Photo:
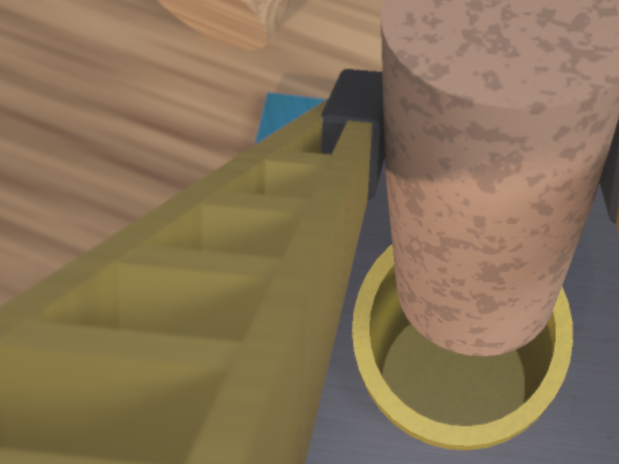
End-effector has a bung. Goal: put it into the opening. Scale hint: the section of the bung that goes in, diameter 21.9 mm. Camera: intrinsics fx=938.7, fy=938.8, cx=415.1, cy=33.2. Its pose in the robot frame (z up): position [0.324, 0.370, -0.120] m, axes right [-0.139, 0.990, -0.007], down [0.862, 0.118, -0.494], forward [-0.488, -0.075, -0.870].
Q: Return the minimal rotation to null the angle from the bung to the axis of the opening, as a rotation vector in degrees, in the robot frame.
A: [0, 21, 0]
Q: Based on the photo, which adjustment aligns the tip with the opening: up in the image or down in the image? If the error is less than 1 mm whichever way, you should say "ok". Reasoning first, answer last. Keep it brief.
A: Tip at (475, 284), opening at (462, 326)
Gap along the axis ≈ 7.5 mm
Pushed straight in, it lands at (472, 300)
Its miss has a component of 26.0 px up in the image
Scale that way ≈ 8.25 px/mm
Offset = 26.0 / 8.25 = 3.2 mm
So: down
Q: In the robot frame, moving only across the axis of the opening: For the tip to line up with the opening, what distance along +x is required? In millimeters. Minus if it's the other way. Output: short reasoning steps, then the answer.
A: Move right ≈ -1.4 mm, along [-0.14, 0.99, 0.00]
Move down in the image ≈ 3.2 mm, along [0.99, 0.14, 0.00]
x: -1.4 × -0.14 + 3.2 × 0.99 = 3.4 mm
So: 3.4
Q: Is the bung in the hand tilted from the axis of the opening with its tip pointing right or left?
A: left
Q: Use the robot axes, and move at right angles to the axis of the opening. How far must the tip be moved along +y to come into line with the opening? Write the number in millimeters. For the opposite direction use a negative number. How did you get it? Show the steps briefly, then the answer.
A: Move right ≈ -1.4 mm, along [-0.14, 0.99, 0.00]
Move down in the image ≈ 3.2 mm, along [0.99, 0.14, 0.00]
y: -1.4 × 0.99 + 3.2 × 0.14 = -0.9 mm
So: -0.9
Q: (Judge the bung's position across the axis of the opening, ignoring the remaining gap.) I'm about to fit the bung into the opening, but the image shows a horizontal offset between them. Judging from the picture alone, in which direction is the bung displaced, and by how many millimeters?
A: Right, 1.4 mm.
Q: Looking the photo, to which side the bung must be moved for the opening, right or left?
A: Left
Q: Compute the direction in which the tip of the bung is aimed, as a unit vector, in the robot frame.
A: [0.35, 0.01, -0.94]
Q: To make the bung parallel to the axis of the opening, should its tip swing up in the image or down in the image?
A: up
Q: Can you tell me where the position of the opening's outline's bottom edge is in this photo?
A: (464, 426)
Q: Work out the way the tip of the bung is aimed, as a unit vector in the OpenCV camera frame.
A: [-0.04, 0.77, 0.64]
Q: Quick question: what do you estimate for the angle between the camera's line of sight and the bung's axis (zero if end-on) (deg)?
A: 36°
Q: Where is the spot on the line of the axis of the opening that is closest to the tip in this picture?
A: (464, 311)
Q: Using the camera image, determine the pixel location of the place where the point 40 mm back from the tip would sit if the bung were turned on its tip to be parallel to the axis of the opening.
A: (500, 153)
